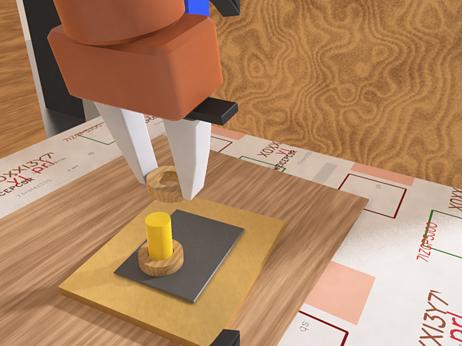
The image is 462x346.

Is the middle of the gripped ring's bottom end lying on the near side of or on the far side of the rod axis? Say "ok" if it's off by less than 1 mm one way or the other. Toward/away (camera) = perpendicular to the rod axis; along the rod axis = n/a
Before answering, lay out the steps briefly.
Bottom at (170, 188), rod at (157, 219)
Gap along the axis ≈ 18.5 mm
Pushed straight on, it lands at (171, 210)
Its miss has a component of 7.7 px to the far side
Scale that way ≈ 0.8 px/mm
Offset = 7.7 / 0.8 = 9.6 mm
Answer: far side
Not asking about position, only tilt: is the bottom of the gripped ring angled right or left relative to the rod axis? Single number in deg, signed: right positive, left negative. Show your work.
Bottom at (170, 188)
10 mm back along its center line: (170, 177)
If it were straight, that would be at (169, 176)
The difference has a component of 1.0 px right
At about 1.44 px/mm, that's 1.0 / 1.44 = 0.7 mm
Its rear end leans asin(0.7 / 10) = 4° that way, so its bottom points left
Answer: -4
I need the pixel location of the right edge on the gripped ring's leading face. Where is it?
(193, 188)
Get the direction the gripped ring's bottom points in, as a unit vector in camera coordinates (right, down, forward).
[-0.10, 0.83, 0.54]
